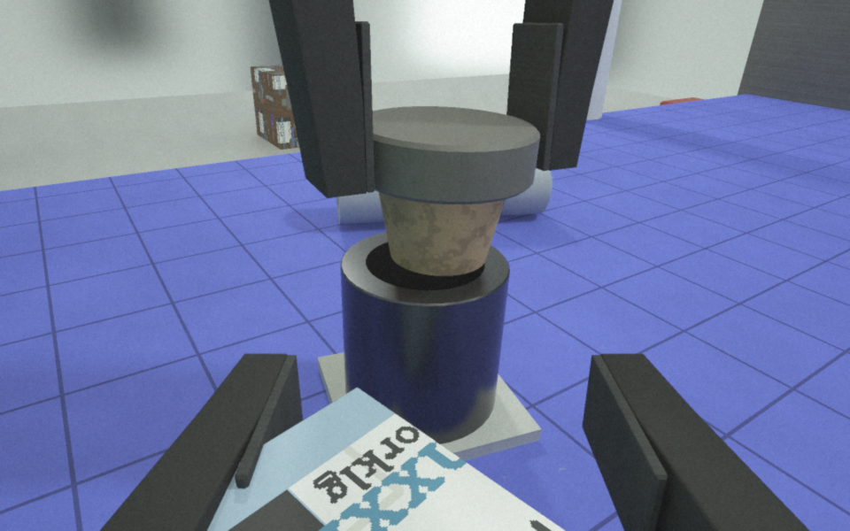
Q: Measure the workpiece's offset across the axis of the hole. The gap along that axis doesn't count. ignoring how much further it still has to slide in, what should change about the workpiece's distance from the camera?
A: make it farther
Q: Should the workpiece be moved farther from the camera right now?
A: Yes
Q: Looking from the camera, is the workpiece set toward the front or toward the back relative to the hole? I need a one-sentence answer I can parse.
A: It is set toward the front.
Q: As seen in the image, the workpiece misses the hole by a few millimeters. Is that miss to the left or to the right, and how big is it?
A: To the right, 3 mm
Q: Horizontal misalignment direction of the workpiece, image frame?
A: right
